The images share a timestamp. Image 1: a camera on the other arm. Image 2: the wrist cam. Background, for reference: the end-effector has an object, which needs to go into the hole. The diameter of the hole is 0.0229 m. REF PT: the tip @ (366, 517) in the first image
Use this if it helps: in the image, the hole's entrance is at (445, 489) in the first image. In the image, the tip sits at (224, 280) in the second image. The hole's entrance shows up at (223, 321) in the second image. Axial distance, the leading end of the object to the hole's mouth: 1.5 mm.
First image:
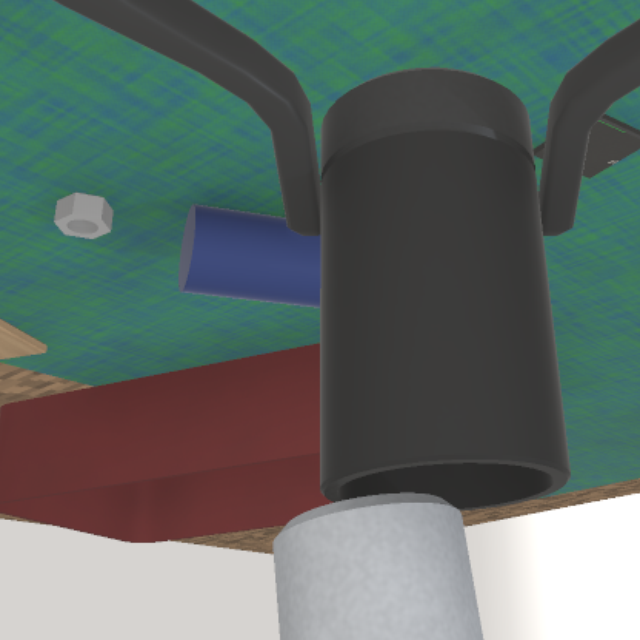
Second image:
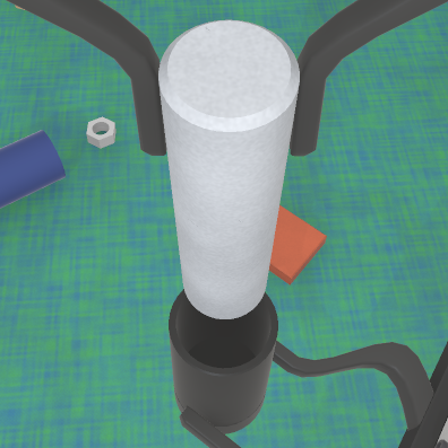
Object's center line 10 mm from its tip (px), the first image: (378, 614)
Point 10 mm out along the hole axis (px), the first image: (451, 589)
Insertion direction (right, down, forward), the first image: [-0.05, -0.89, 0.45]
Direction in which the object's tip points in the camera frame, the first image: [-0.16, -0.85, 0.49]
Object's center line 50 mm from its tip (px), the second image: (226, 183)
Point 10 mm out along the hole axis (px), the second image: (224, 303)
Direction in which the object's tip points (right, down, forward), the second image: [0.00, 0.53, 0.85]
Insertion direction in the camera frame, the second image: [-0.02, 0.62, 0.78]
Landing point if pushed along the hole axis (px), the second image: (224, 283)
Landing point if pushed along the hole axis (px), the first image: (366, 503)
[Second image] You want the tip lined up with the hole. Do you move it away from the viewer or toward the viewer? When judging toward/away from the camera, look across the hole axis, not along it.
Toward
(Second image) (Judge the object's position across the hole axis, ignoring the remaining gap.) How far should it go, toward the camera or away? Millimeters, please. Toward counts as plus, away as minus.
+10.2 mm
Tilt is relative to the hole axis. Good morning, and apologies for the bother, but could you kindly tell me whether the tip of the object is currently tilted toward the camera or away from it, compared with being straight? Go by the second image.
Away
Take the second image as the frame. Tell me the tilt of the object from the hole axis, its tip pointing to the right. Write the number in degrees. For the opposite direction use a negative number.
1
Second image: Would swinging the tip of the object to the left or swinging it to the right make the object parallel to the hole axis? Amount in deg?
Left, 1°
